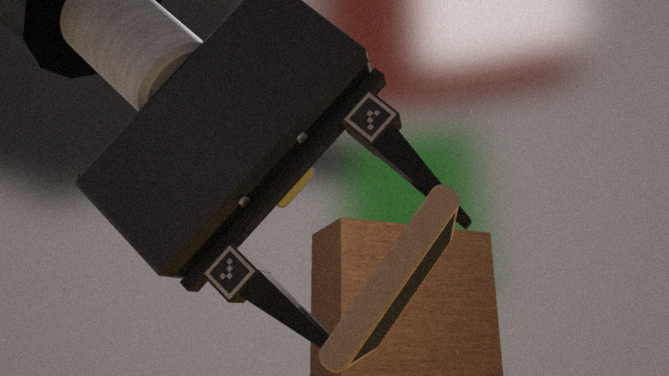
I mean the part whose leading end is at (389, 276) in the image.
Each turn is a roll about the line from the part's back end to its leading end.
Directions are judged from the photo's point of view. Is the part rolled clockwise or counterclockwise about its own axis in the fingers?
Counterclockwise
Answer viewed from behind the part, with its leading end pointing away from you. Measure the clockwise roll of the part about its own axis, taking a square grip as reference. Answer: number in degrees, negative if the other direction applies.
7
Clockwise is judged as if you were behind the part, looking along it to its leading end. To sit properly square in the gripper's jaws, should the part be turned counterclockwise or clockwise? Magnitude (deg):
Counterclockwise, 7°
